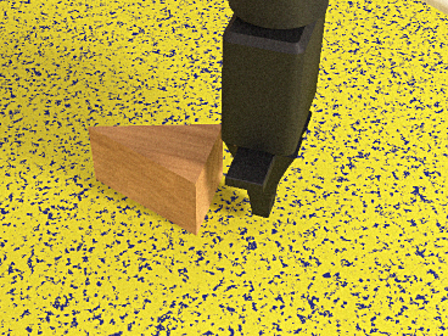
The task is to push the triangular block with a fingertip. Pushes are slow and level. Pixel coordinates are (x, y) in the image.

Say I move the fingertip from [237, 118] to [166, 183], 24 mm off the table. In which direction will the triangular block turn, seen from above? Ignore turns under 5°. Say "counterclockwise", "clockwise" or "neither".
clockwise
